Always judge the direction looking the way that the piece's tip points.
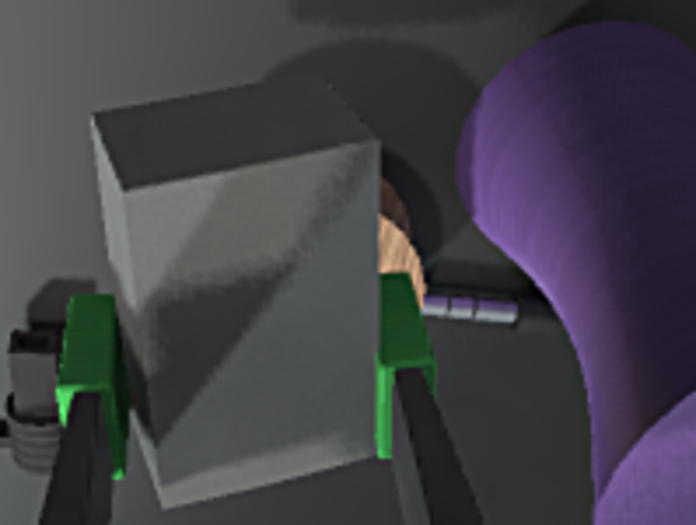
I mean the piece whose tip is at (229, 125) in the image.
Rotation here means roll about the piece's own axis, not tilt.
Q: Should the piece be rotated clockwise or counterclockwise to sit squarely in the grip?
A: Counterclockwise
